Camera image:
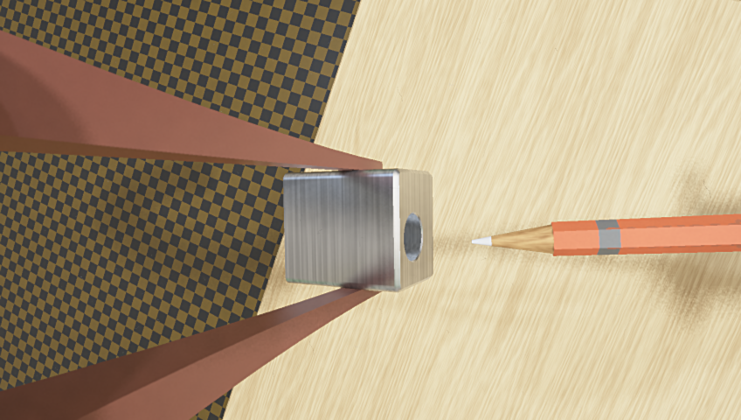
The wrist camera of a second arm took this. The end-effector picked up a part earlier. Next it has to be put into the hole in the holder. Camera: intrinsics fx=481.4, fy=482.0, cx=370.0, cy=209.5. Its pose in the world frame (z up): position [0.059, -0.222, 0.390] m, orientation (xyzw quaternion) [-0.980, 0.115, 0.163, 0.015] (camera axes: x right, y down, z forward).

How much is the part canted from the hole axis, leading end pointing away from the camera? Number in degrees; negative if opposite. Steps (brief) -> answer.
If it were straight, the part would be seen about 74° from end-on
It's seen about 87° from end-on
Its rear end leans 87 - 74 = 13° away from the camera, so its leading end points toward the camera
=> -13
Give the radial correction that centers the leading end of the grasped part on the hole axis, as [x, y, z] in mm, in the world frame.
[1.8, -0.5, -11.4]
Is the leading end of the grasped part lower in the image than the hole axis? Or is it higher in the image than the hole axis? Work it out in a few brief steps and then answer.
Leading end at (471, 241), hole at (413, 237)
Gap along the axis ≈ 21.3 mm
Pushed straight in, it lands at (397, 239)
Its miss has a component of 2.7 px down in the image
Scale that way ≈ 3.42 px/mm
Offset = 2.7 / 3.42 = 0.8 mm
=> Lower
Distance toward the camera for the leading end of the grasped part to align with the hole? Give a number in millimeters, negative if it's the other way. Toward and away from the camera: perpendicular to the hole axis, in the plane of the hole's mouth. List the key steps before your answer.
Leading end at (471, 241), hole at (413, 237)
Gap along the axis ≈ 21.3 mm
Pushed straight in, it lands at (397, 239)
Its miss has a component of 15.9 px toward the camera
Scale that way ≈ 1.38 px/mm
Offset = 15.9 / 1.38 = 11.5 mm
=> -11.5
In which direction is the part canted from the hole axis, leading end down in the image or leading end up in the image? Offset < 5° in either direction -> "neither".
neither
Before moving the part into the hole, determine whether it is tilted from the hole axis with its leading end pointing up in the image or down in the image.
Down
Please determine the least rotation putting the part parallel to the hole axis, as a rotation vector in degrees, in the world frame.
[-3, -13, -3]
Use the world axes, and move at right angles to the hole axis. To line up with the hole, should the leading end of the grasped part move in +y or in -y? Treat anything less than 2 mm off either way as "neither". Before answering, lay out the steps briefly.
Move down in the image ≈ -0.8 mm, along [-0.24, -0.97, 0.07]
Move away from the camera ≈ 11.5 mm, along [0.14, -0.11, -0.98]
y: -0.8 × -0.97 + 11.5 × -0.11 = -0.5 mm
=> neither
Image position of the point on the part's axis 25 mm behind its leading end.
(574, 238)
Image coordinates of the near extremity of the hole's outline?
(404, 236)
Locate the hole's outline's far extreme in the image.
(422, 237)
